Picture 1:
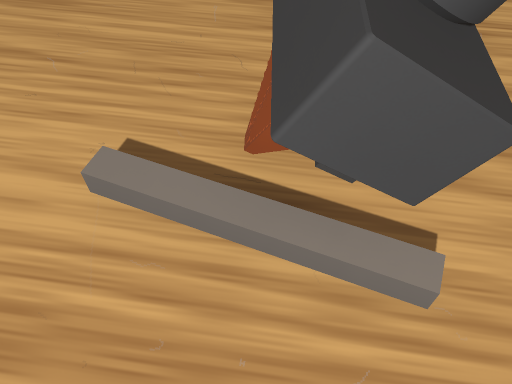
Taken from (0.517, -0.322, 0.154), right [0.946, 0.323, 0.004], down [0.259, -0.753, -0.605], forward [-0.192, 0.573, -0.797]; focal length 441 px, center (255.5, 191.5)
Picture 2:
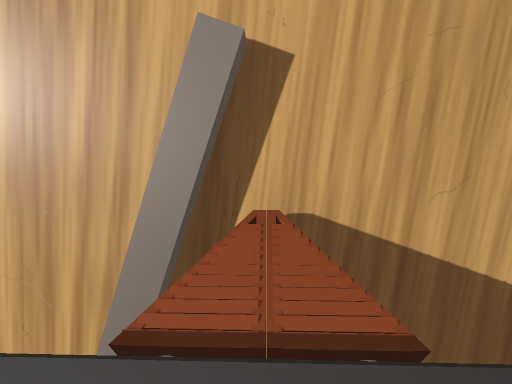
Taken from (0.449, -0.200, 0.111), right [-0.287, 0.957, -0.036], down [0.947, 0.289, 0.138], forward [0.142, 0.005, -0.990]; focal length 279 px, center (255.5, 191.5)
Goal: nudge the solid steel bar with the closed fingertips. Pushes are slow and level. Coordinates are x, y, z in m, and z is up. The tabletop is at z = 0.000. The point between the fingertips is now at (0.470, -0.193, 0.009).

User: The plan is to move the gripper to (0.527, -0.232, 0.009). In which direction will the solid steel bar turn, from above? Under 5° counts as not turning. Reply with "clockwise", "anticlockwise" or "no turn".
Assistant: clockwise

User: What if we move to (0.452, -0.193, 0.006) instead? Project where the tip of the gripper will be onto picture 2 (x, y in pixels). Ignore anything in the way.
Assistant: (280, 166)
